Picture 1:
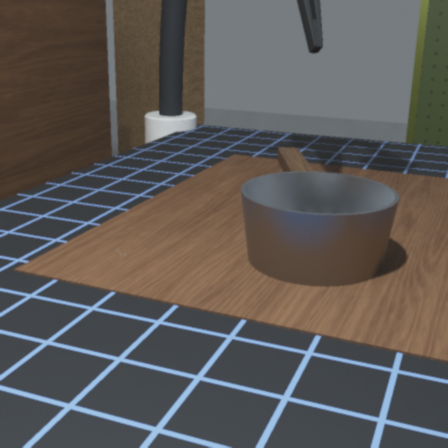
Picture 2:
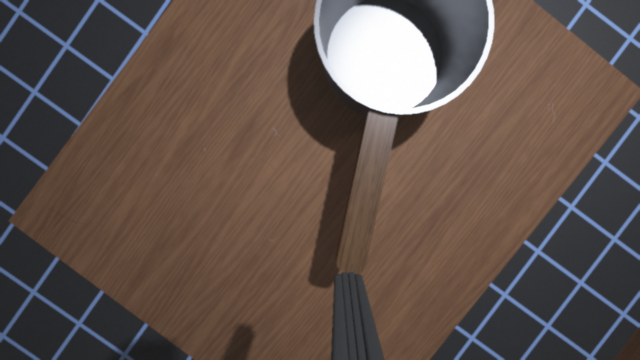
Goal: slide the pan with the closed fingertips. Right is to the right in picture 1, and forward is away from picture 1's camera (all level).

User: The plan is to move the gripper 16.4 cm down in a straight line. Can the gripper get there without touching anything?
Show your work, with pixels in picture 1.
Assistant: Path of the gripper's tip: (316, 50) to (306, 207)
Height above the table: 16.2 cm to -0.2 cm
After 11.5 cm, a finger hits the pan at (300, 151).
Answer: No.
